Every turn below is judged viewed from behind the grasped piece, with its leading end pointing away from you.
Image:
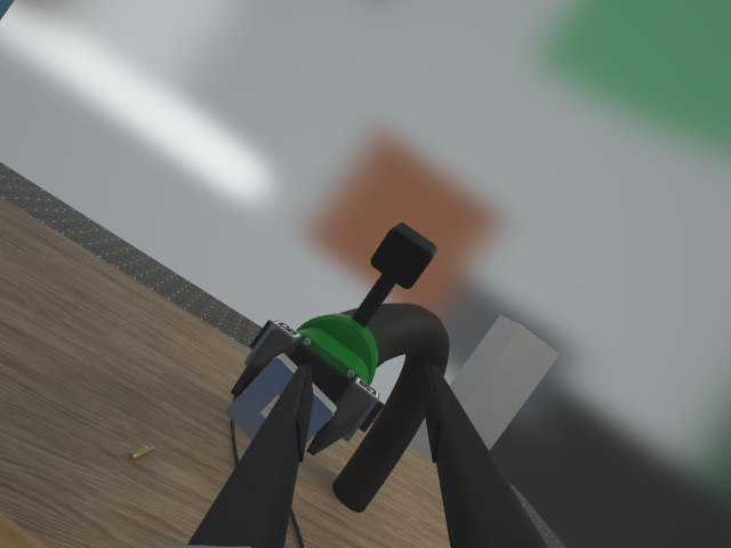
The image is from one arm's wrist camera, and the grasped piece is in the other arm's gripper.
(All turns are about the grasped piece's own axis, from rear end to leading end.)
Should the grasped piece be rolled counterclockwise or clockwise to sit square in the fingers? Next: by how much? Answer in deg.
Clockwise, 9°
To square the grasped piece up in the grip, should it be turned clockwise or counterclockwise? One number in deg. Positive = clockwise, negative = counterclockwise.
9
